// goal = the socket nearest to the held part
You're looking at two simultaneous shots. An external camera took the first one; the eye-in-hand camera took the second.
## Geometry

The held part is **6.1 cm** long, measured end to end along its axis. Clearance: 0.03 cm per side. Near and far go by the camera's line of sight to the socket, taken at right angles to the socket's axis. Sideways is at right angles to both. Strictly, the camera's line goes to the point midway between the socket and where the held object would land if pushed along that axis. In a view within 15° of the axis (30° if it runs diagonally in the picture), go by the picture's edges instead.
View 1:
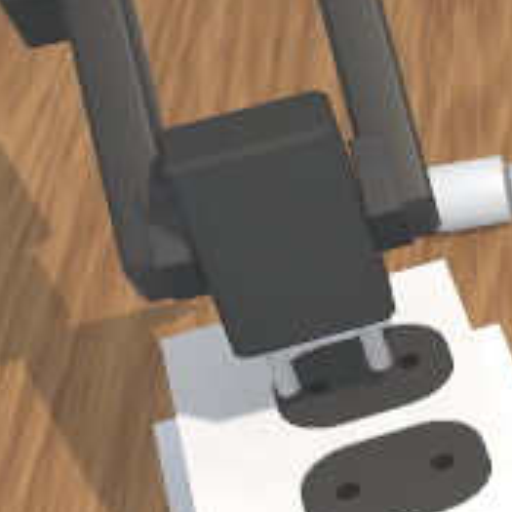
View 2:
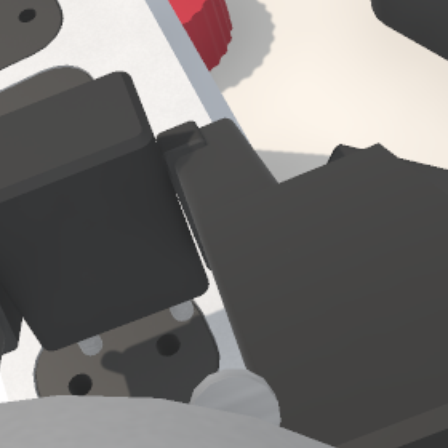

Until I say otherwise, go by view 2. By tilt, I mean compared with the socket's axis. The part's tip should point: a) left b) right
b

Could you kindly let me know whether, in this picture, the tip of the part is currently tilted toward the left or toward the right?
The tip is tilted toward the left.

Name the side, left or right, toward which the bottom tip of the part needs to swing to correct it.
right

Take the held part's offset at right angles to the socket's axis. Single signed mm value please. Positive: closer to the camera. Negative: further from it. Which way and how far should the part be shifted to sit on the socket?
2.9

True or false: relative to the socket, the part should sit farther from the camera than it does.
False

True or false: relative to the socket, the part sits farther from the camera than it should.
True

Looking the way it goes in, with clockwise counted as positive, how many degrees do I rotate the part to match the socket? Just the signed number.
-4

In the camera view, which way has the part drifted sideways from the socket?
To the right

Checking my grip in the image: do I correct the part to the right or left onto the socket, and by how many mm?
Left, 5.9 mm

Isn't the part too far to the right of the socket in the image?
Yes
